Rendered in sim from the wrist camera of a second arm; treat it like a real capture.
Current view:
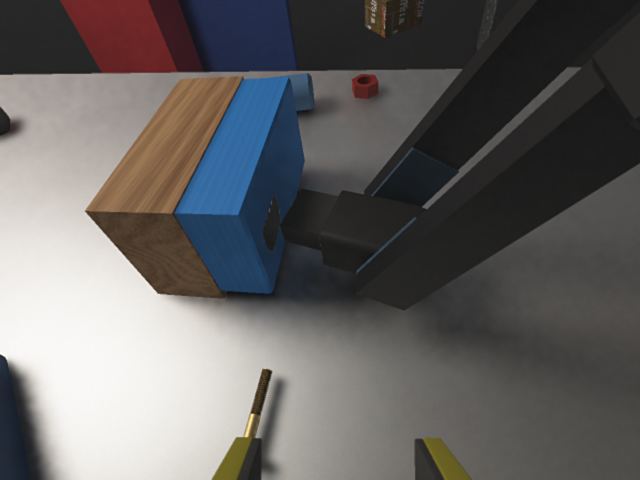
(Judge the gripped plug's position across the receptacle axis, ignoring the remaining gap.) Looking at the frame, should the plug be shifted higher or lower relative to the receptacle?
Lower

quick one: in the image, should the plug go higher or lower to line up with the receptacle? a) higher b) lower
b

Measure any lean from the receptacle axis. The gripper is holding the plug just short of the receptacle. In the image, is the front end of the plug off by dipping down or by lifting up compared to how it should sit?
up

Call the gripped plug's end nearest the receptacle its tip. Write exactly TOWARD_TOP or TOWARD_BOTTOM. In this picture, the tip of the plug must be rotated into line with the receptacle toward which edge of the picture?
TOWARD_BOTTOM

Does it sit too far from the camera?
Yes.

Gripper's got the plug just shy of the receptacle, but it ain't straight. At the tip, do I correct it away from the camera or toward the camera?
Toward
